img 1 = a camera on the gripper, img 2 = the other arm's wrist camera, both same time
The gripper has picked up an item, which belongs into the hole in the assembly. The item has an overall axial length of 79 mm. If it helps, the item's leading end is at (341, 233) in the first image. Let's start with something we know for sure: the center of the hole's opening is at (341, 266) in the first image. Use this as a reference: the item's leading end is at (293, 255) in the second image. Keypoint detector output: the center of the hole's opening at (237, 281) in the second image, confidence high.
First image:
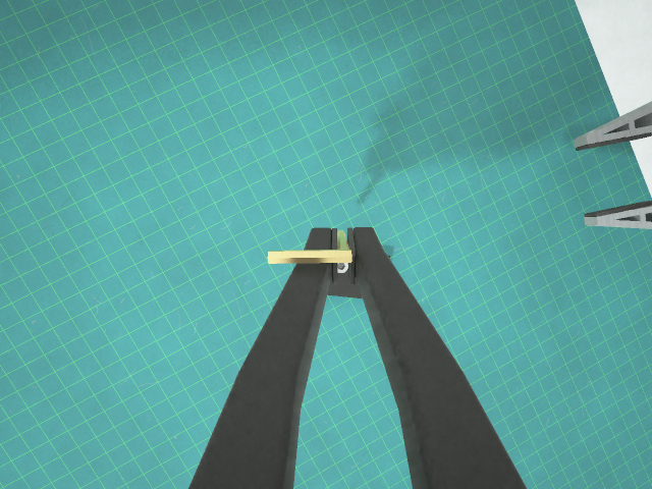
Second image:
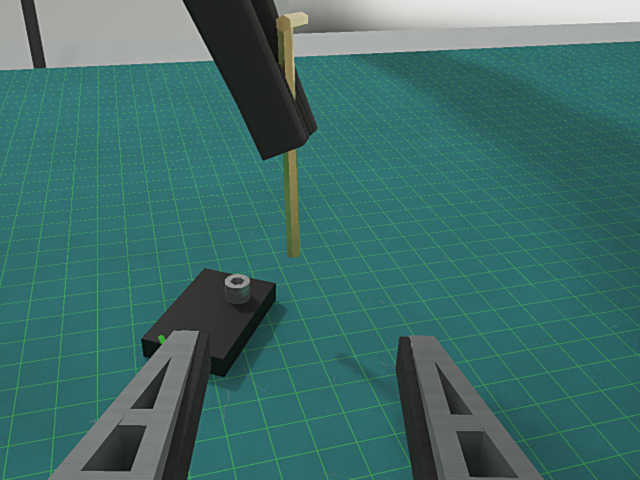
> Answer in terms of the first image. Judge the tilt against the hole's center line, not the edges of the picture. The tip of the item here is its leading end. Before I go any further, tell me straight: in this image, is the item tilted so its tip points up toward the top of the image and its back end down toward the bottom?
Yes

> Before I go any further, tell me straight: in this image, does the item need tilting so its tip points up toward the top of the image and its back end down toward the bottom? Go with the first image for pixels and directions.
No

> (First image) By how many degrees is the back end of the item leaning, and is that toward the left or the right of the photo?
8.7°, toward the left.

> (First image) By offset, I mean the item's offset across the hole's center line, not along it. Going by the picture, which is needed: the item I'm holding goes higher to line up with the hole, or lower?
lower

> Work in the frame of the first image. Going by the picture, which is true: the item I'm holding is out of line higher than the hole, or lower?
higher
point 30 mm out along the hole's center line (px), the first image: (350, 272)
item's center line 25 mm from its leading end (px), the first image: (341, 238)
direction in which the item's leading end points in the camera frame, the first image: [0.03, -0.13, 0.99]
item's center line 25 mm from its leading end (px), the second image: (291, 186)
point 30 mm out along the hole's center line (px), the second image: (234, 207)
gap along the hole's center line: 12.3 mm
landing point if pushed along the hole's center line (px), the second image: (293, 284)
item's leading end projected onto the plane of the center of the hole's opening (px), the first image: (337, 233)

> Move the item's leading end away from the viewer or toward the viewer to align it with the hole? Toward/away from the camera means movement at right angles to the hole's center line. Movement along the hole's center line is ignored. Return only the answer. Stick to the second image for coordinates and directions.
away
